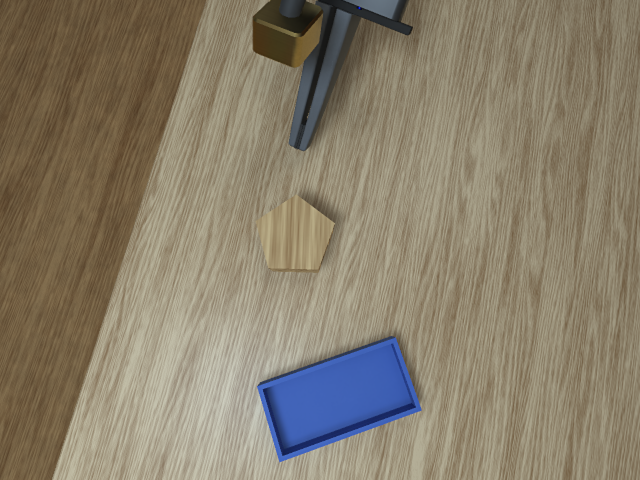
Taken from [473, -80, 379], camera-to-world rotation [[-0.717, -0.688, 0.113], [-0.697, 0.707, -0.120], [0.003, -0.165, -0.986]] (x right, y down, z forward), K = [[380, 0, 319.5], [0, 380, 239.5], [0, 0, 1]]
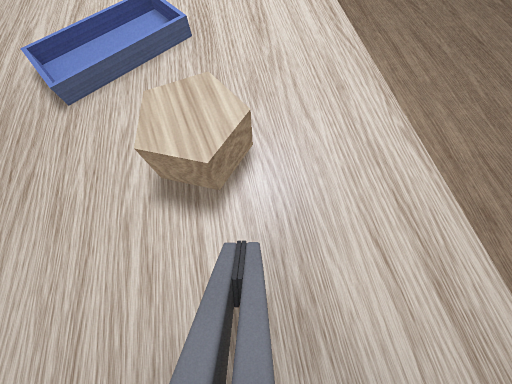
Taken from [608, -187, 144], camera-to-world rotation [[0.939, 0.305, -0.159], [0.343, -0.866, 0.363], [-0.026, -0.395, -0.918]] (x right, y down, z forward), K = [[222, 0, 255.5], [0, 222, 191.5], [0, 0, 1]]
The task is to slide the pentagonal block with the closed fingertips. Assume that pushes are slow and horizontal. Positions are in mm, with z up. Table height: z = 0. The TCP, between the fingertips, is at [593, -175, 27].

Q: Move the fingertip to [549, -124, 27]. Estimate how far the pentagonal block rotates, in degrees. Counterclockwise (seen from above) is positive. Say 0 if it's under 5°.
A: 0

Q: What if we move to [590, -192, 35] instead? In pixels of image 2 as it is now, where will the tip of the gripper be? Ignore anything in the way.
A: [221, 283]

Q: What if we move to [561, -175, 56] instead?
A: [164, 216]

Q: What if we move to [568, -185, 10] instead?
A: [198, 257]

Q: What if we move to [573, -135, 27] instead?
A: [236, 175]
